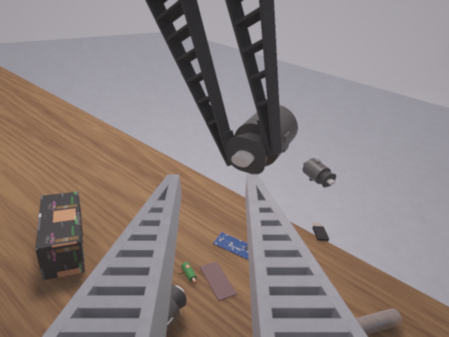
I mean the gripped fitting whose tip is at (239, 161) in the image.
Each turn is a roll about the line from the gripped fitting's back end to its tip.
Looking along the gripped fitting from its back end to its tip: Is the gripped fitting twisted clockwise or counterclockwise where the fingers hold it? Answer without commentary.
Counterclockwise

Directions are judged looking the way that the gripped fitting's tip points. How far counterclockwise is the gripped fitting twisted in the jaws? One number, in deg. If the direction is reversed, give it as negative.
+30

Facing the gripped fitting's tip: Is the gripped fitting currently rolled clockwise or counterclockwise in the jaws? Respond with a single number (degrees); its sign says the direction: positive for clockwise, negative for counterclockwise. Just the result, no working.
+30
